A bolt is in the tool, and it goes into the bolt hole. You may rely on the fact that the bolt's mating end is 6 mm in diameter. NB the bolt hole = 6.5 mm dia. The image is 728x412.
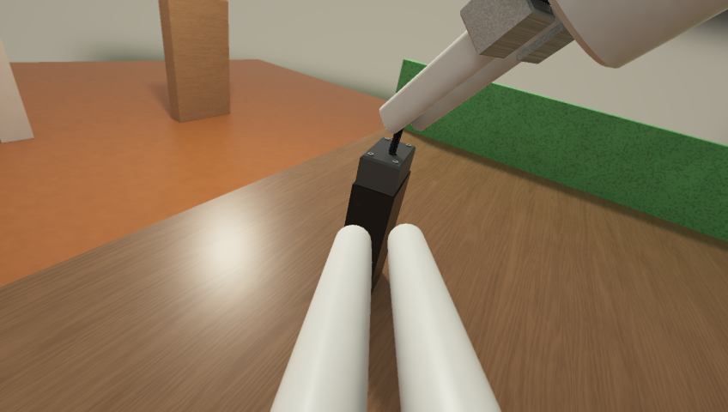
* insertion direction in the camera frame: [-0.19, 0.84, 0.50]
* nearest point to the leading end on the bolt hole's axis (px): (393, 152)
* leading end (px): (391, 151)
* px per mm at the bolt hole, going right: 1.4

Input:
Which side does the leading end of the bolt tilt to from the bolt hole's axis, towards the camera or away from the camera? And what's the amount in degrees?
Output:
Can't tell exactly from this view: somewhere between 19° towards and 11° away. I'd look again from closer, or from another side.

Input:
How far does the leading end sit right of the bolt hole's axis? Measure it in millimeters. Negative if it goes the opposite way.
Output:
-1.0

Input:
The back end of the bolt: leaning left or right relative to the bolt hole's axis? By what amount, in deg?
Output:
right, 4°

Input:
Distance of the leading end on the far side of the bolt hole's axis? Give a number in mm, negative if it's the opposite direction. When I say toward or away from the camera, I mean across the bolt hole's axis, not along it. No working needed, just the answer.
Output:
0.8
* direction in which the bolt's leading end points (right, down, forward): [-0.25, 0.79, 0.56]
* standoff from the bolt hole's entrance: 1.1 mm
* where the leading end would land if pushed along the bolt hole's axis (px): (391, 153)
